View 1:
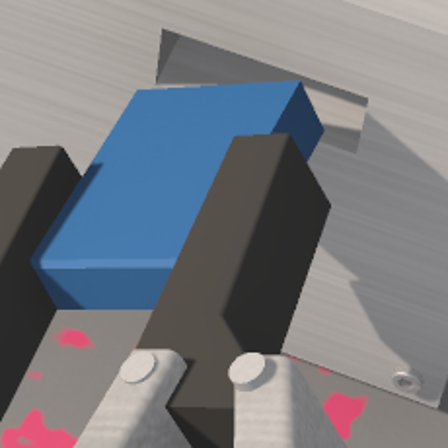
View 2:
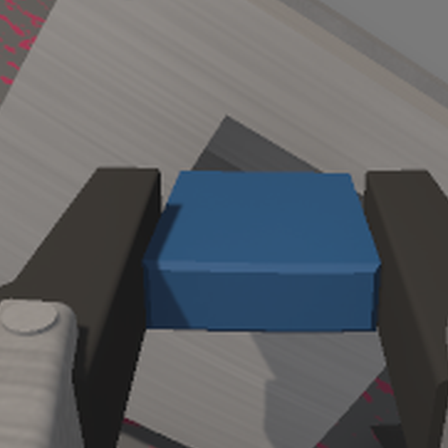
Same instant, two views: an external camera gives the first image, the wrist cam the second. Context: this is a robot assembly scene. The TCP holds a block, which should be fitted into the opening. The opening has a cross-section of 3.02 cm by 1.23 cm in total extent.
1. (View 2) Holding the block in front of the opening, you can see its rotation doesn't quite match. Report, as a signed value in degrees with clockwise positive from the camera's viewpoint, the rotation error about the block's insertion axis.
-32 degrees
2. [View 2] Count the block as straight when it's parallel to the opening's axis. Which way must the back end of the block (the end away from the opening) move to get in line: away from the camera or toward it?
Away from the camera
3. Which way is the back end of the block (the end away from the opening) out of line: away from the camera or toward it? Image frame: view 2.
Toward it
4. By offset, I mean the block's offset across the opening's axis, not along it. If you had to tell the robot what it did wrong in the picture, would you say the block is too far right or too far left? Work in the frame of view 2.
I'd say it's too far left.
